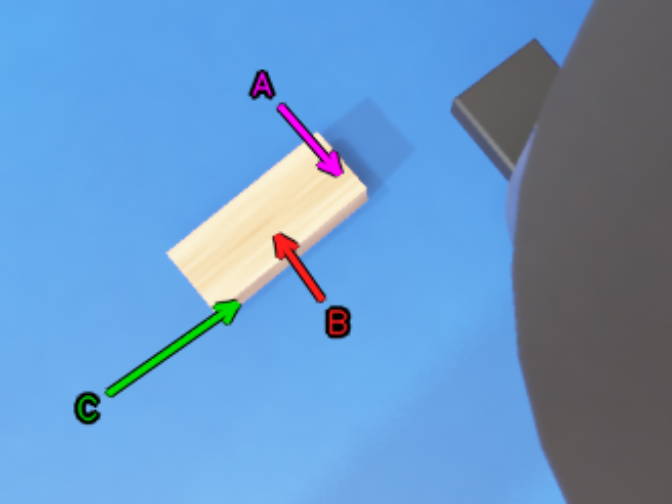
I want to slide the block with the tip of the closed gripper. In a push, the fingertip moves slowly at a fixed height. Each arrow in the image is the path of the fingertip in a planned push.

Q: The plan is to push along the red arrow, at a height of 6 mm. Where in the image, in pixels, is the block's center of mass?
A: (270, 226)

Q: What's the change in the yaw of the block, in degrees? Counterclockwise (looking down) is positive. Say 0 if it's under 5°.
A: 0
